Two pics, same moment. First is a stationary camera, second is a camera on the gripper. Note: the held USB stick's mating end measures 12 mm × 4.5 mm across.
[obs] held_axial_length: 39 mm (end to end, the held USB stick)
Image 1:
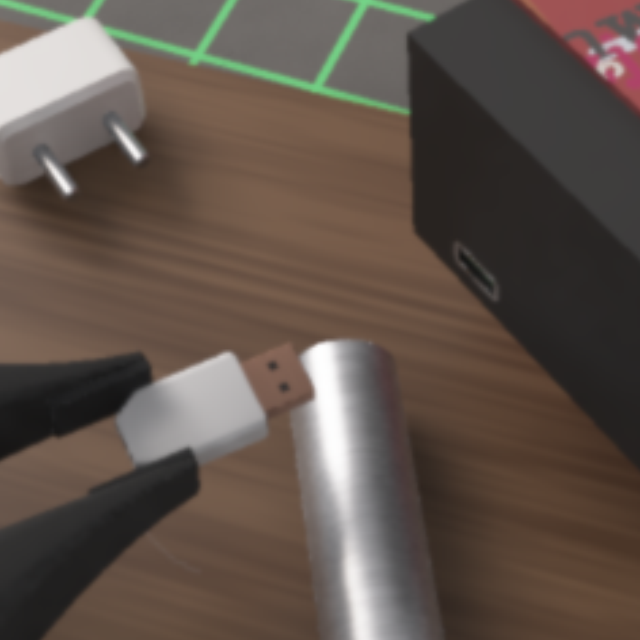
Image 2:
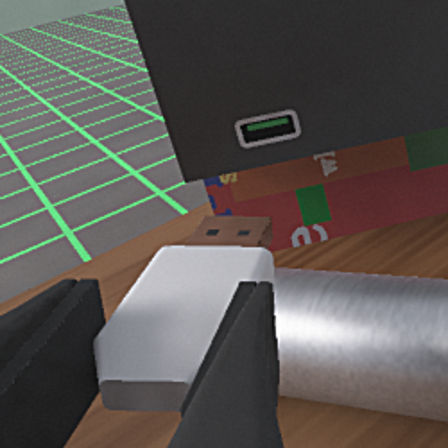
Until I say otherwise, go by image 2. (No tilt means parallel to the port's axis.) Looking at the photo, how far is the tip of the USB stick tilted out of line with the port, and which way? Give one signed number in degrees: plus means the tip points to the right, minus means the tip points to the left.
8°

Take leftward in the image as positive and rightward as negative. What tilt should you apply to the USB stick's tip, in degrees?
8°

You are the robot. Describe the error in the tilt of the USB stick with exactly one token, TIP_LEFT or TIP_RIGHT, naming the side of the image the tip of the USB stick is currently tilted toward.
TIP_RIGHT

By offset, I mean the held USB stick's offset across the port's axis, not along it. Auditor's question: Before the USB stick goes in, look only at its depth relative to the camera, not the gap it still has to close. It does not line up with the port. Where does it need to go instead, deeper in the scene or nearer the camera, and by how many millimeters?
Nearer the camera, 3.0 mm

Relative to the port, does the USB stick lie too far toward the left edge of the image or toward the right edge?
It lies too far toward the left edge.

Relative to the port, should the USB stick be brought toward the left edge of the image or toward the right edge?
It should be brought toward the right edge.

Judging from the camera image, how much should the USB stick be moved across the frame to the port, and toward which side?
0.7 mm toward the right

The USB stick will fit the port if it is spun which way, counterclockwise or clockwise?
counterclockwise

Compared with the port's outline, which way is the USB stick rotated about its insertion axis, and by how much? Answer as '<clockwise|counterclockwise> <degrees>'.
clockwise 10

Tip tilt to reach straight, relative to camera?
4° away from the camera.
